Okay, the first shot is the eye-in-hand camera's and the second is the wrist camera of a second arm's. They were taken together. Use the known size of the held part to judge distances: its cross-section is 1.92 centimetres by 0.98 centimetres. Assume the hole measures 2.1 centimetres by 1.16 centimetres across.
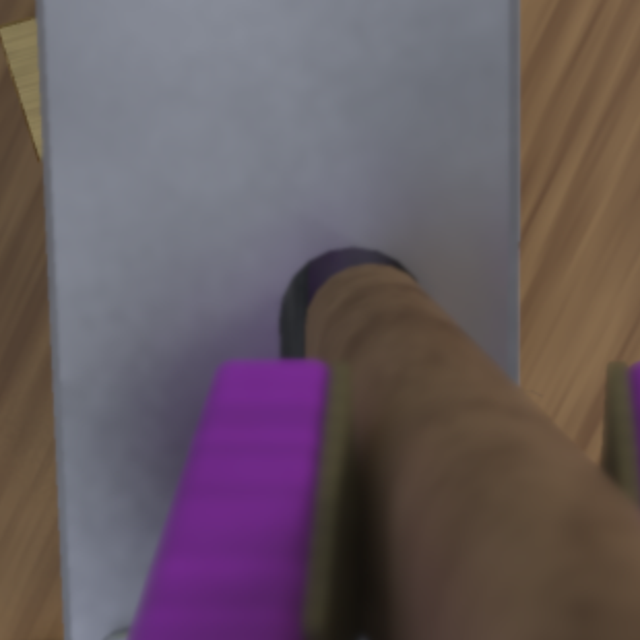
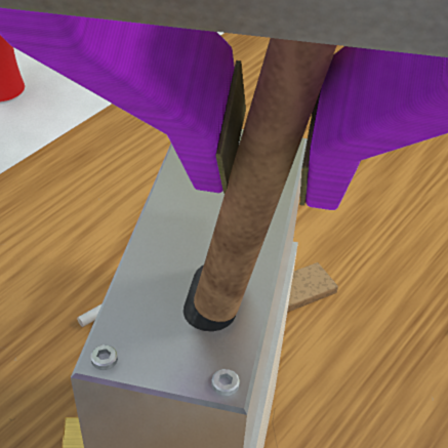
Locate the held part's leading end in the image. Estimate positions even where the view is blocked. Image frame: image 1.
(369, 385)

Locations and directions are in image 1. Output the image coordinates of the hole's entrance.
(354, 380)

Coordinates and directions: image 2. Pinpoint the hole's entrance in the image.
(214, 294)

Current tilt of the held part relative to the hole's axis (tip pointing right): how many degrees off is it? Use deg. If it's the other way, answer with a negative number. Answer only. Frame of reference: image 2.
-9.9

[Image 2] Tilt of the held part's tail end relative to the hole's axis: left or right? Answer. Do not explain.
right

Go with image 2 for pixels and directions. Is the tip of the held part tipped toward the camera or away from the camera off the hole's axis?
away

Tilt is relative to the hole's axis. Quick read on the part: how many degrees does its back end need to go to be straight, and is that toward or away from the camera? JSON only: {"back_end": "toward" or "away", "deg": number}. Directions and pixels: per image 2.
{"back_end": "away", "deg": 2.2}

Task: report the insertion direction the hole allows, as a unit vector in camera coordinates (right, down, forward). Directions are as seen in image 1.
[-0.01, -0.16, 0.99]

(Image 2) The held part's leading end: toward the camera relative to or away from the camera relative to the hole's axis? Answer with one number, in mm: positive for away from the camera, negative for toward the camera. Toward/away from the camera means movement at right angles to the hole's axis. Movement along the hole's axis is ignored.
-0.2

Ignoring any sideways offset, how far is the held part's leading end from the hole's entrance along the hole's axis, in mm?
1.8 mm

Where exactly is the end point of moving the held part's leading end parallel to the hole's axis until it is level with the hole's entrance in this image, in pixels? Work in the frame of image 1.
(370, 380)

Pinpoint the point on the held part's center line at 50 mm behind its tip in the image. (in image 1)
(499, 619)

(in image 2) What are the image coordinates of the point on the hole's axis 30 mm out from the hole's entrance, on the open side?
(218, 191)

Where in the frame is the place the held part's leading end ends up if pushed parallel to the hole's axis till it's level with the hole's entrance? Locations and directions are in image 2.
(219, 295)

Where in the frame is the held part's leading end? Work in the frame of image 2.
(219, 290)

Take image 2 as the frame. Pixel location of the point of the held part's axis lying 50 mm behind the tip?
(280, 107)
